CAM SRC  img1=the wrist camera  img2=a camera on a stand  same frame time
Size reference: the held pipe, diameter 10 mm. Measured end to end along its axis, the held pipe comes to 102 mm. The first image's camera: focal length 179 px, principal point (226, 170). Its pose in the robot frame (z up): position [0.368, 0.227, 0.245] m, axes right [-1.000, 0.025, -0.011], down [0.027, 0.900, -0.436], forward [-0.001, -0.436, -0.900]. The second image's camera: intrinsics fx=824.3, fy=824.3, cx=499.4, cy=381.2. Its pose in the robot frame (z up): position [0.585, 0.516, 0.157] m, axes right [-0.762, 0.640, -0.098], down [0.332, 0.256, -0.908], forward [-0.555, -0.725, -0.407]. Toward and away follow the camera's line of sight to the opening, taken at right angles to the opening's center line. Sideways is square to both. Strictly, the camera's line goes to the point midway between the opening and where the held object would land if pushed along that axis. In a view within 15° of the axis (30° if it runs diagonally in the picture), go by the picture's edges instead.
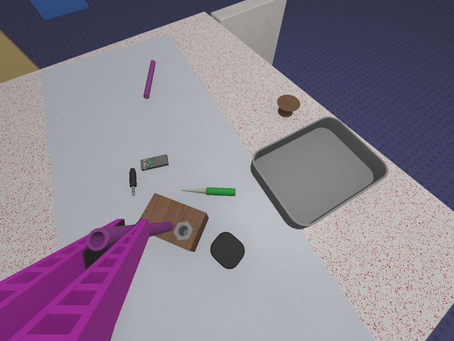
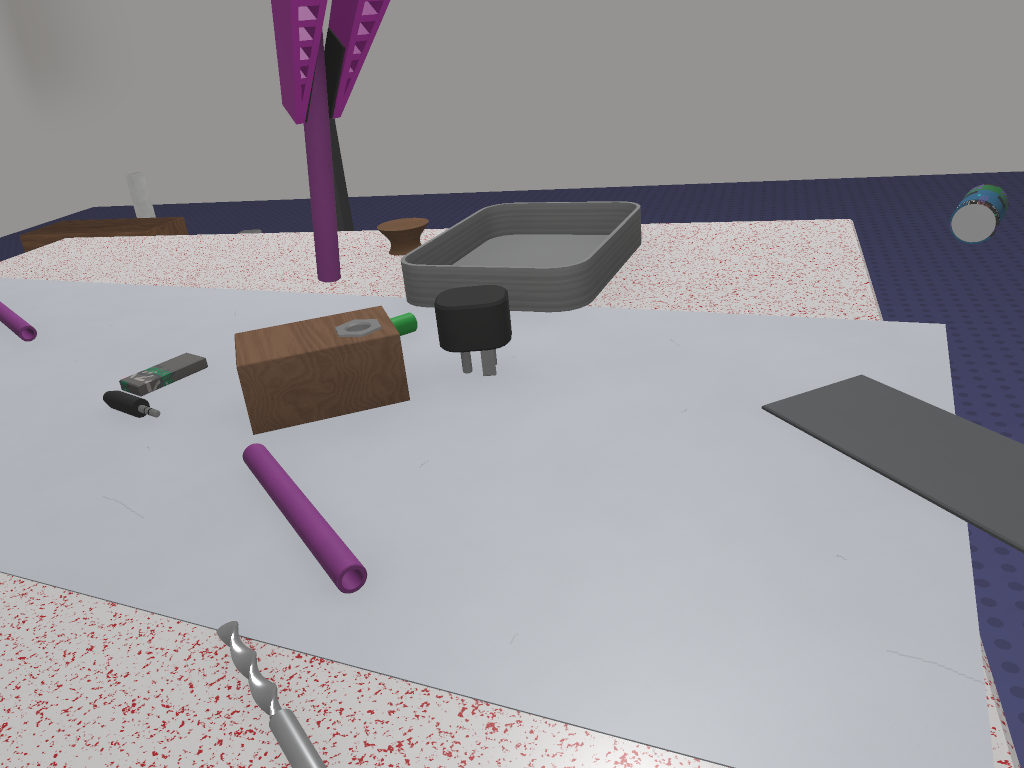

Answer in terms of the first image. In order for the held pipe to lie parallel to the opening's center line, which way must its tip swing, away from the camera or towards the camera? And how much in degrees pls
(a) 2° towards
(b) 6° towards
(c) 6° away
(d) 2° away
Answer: b

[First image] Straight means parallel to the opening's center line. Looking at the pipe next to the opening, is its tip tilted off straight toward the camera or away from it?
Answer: Its tip is tilted off away from the camera.

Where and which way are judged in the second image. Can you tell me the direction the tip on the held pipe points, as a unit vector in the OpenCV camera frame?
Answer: [-0.04, 0.84, 0.54]

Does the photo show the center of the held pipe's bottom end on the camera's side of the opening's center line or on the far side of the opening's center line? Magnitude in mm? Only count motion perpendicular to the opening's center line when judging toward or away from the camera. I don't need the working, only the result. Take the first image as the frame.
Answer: Far side, 8.4 mm

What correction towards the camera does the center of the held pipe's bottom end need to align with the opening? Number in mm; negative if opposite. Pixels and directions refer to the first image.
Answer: 8.4

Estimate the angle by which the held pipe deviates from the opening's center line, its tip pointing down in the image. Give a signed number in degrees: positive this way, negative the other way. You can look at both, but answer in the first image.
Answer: -10

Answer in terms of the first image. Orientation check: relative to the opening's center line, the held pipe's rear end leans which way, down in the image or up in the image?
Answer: Down

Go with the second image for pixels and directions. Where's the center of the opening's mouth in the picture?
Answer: (357, 326)

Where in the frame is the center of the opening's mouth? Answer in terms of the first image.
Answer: (183, 230)

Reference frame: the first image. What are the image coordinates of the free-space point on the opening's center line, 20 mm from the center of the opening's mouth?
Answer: (178, 228)

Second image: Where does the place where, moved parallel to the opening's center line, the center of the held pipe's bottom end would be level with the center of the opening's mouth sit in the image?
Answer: (339, 332)

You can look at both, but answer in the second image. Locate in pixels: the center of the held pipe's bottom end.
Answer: (329, 277)

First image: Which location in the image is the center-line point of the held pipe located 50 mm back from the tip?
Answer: (147, 230)

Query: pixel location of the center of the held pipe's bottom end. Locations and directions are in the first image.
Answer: (168, 226)

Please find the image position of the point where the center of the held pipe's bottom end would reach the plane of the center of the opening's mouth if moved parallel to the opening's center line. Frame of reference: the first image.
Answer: (175, 229)

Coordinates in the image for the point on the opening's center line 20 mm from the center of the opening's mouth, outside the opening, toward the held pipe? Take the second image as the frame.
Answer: (350, 284)
